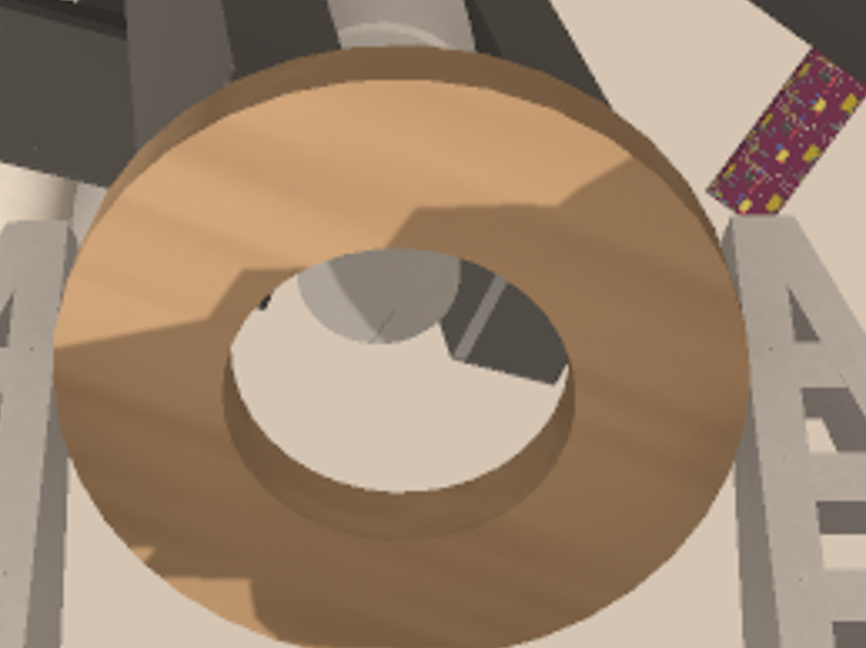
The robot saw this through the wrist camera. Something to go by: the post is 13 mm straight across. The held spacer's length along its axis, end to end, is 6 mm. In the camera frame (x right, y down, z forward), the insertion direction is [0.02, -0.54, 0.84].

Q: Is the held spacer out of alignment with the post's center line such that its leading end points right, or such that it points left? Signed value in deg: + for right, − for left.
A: 1
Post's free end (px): [378, 274]
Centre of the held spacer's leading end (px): [399, 357]
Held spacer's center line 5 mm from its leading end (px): [398, 395]
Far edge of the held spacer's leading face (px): [397, 609]
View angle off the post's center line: 30°
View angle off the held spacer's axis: 32°
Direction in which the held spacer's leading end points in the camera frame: [0.04, -0.54, 0.84]
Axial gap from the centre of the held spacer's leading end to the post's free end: 12.1 mm
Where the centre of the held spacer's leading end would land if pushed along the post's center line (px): [399, 275]
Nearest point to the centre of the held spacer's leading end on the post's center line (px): [377, 356]
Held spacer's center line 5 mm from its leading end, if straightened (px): [400, 395]
